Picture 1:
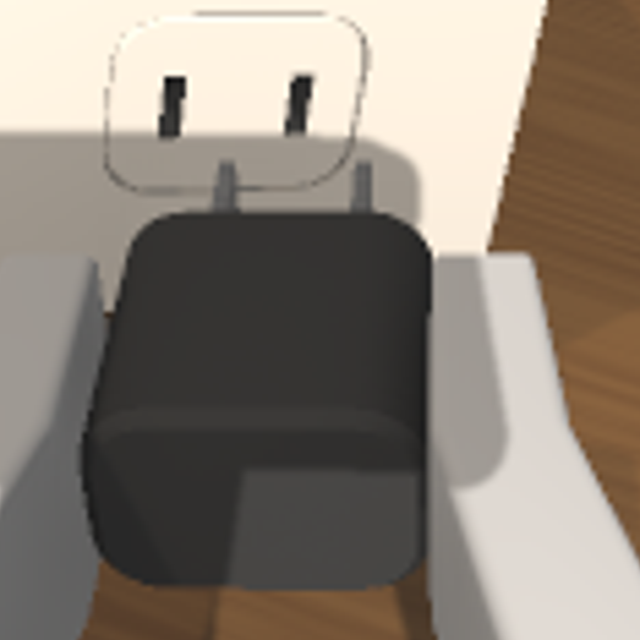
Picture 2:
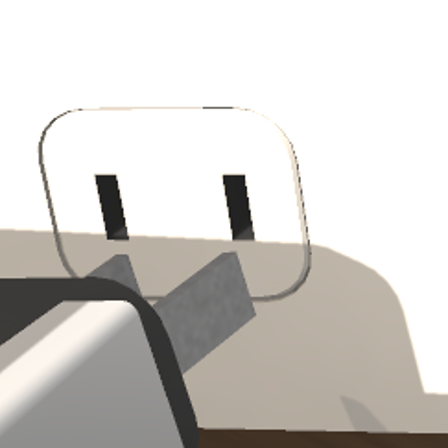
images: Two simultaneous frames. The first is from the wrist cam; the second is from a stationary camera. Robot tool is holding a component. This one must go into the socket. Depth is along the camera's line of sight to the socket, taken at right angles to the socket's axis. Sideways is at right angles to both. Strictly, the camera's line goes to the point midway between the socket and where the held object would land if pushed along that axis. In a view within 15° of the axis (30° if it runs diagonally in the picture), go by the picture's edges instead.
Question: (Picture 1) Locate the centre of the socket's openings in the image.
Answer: [235, 106]
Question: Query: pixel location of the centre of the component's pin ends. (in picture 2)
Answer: [187, 282]
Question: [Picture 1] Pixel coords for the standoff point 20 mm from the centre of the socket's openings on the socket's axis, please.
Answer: [282, 227]
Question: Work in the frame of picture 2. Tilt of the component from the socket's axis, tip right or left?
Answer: right
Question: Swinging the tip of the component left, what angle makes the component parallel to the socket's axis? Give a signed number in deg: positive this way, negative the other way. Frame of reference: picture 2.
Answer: 14.9
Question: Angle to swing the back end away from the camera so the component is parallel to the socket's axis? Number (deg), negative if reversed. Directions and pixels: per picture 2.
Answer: -10.3
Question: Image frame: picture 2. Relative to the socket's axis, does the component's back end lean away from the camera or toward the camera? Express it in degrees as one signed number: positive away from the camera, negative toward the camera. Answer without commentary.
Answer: 10.3
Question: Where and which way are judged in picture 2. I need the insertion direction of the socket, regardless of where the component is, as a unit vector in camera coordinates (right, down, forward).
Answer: [0.18, -0.51, 0.84]
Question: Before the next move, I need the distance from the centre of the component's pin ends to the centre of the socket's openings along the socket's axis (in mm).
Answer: 10
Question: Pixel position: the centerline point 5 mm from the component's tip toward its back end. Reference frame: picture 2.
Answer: [155, 307]
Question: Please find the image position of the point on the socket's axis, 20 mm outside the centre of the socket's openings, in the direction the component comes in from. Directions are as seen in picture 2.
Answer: [105, 310]
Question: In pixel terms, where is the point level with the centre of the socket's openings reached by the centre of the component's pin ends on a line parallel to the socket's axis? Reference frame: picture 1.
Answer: [272, 127]
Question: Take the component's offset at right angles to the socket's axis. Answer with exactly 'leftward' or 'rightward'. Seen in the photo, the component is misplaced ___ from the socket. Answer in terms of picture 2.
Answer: rightward
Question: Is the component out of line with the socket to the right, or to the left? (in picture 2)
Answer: right
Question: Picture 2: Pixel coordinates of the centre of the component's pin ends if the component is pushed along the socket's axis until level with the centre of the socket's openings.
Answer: [219, 231]
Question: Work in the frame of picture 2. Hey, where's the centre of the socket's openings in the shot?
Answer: [174, 207]
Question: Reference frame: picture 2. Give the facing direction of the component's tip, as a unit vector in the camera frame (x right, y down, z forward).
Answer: [0.47, -0.46, 0.75]
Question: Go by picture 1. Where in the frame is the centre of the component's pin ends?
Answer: [297, 186]
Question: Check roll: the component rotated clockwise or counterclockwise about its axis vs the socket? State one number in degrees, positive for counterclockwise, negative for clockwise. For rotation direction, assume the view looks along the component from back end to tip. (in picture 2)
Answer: 10.4
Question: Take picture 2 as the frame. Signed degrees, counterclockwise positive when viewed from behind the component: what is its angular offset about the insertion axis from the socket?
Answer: +10.4
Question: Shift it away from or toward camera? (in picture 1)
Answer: Toward
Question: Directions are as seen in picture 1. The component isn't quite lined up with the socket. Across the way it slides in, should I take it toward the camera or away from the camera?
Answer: toward
